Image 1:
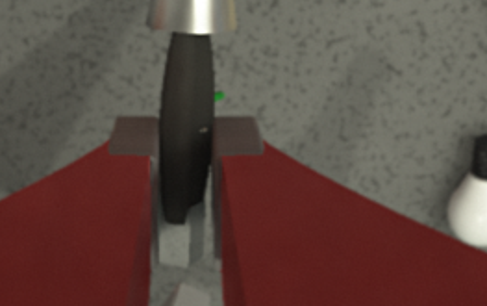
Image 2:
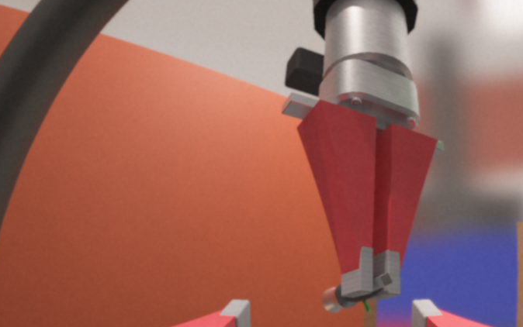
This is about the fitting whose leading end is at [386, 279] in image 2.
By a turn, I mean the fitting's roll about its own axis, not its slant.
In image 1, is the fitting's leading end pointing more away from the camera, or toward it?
Away
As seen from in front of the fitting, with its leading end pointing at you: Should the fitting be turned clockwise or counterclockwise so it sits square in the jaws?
Clockwise
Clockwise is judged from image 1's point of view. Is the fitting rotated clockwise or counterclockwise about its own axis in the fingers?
Clockwise
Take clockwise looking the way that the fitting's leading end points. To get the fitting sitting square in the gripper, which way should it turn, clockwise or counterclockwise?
Counterclockwise
